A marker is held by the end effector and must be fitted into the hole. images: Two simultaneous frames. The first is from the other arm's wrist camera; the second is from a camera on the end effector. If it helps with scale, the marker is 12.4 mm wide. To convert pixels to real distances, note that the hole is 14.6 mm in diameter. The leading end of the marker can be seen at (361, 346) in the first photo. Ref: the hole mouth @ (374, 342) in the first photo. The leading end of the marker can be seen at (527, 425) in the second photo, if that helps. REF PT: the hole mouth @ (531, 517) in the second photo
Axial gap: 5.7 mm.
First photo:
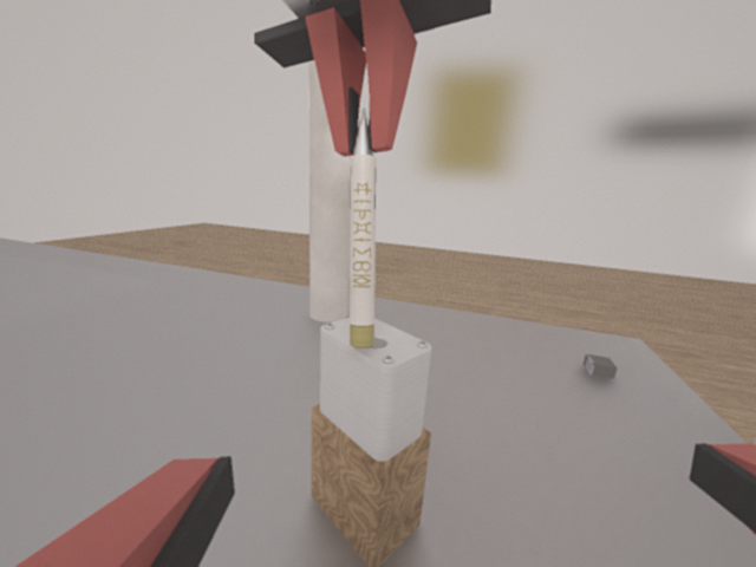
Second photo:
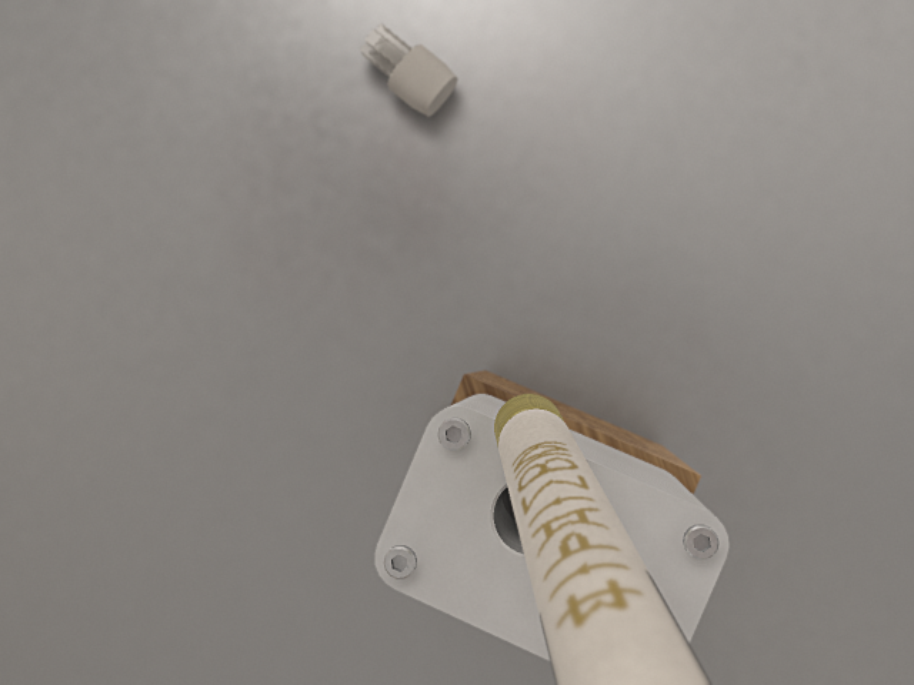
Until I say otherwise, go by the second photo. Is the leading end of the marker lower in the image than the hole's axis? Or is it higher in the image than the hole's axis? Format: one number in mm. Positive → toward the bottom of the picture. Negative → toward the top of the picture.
-18
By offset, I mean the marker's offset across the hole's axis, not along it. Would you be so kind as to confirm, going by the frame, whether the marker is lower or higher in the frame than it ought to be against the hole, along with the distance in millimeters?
Higher, 18 mm
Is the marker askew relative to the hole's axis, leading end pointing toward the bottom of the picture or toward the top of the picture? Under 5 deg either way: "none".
up
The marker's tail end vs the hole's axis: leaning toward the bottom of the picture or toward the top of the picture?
down
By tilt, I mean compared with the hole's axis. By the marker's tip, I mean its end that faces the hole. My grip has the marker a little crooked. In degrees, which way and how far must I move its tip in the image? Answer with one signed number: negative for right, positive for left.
-8°
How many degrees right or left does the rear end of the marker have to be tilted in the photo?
8° left.
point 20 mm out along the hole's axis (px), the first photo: (376, 308)
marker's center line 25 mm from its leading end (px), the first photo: (362, 296)
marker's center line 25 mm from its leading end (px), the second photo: (545, 470)
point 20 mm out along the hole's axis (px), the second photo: (529, 540)
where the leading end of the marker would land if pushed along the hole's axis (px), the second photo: (528, 423)
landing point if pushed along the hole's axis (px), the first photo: (361, 356)
